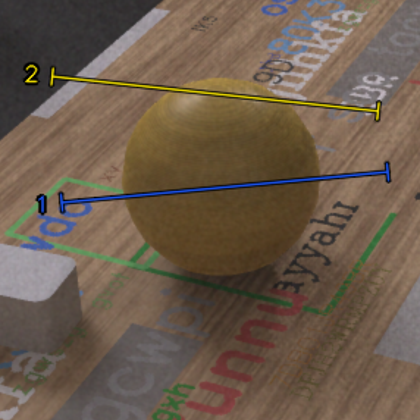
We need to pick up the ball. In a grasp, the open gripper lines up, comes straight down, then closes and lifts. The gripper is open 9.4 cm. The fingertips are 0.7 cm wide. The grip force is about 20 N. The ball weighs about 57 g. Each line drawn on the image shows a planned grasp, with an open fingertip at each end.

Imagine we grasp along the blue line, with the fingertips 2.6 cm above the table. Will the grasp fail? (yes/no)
no
